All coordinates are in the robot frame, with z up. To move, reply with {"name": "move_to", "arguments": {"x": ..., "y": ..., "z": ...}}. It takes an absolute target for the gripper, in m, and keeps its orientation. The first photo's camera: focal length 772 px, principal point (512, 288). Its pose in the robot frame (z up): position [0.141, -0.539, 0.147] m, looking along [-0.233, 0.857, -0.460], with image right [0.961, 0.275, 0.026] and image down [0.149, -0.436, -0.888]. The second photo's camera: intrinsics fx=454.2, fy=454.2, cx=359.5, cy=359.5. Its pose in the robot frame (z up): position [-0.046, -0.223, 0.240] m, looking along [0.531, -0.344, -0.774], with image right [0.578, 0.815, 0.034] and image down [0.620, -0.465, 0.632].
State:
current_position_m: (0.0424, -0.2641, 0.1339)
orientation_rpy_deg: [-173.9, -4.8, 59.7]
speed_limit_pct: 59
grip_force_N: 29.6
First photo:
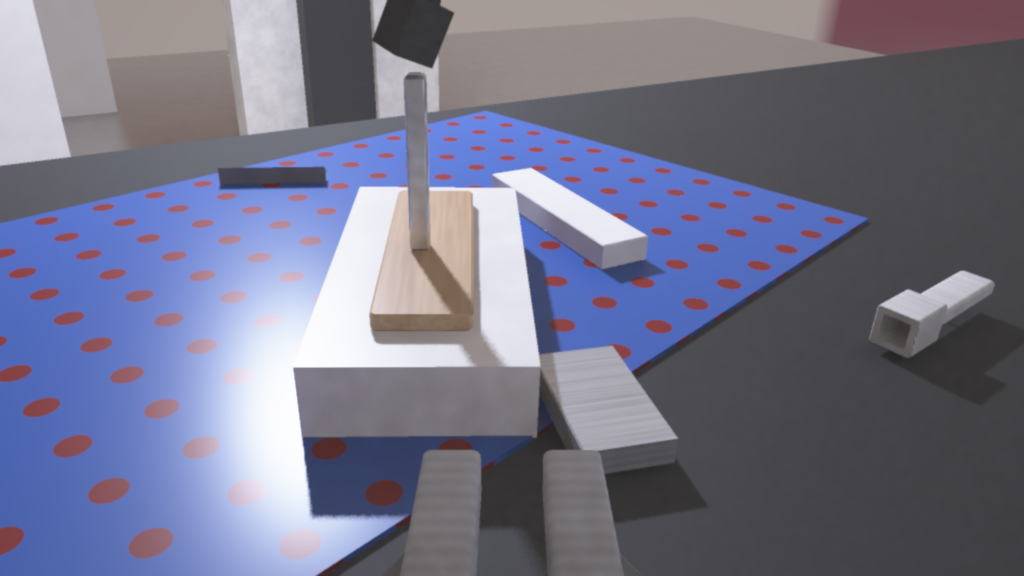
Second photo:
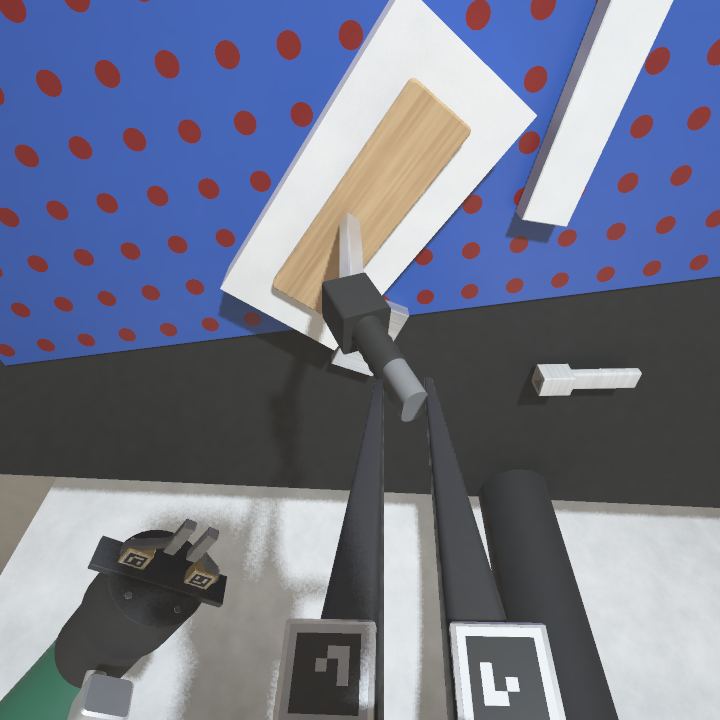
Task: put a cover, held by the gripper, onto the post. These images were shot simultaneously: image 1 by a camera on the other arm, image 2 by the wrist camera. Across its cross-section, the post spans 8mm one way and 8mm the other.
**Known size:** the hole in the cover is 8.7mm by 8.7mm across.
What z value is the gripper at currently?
0.1339
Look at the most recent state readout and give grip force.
29.6 N
